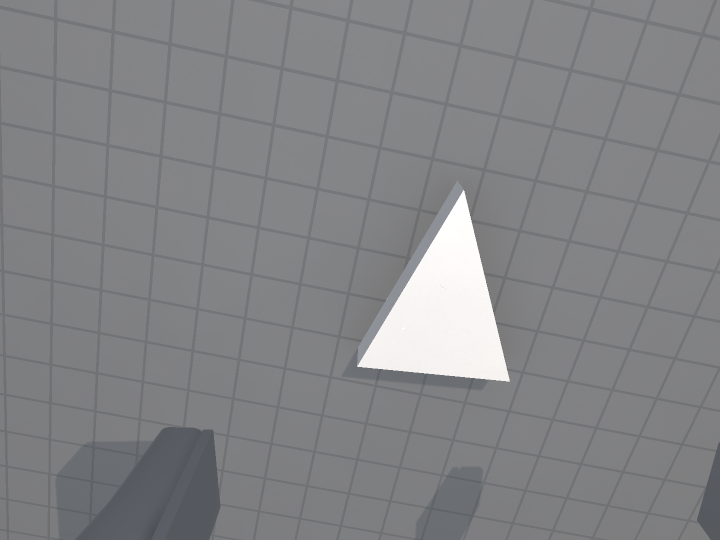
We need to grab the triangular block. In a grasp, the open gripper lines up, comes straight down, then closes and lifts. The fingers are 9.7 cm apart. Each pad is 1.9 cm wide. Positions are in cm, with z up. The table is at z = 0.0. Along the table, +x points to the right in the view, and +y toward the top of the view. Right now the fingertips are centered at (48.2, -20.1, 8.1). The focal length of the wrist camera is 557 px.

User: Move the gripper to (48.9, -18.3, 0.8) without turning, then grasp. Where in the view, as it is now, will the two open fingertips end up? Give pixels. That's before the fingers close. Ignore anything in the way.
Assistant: (294, 263) and (606, 268)

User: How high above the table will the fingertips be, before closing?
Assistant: 0.8 cm

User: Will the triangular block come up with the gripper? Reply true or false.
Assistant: true
